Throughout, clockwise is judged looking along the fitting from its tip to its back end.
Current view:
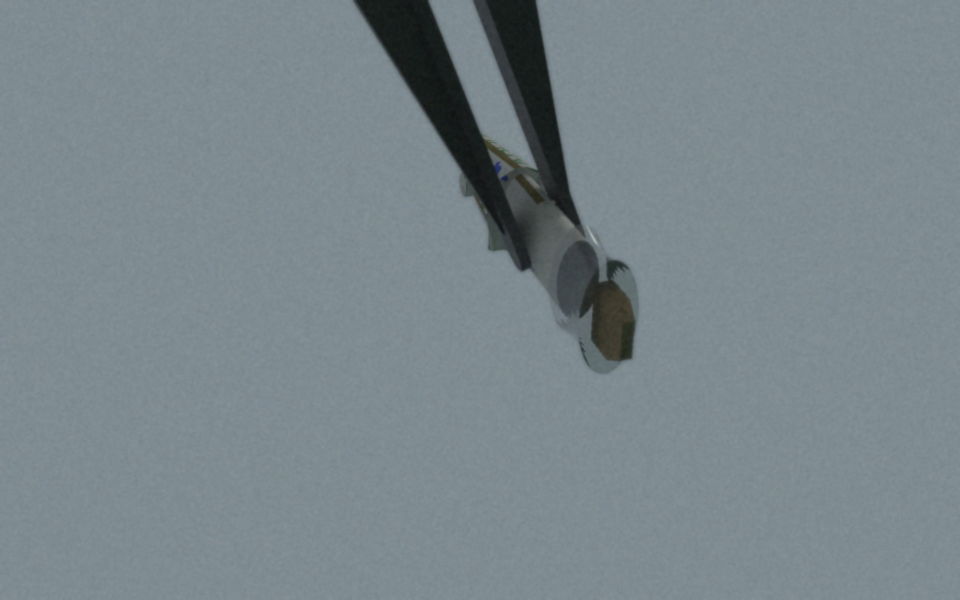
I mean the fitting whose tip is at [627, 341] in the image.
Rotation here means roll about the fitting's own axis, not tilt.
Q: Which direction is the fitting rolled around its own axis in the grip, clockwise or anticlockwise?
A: clockwise
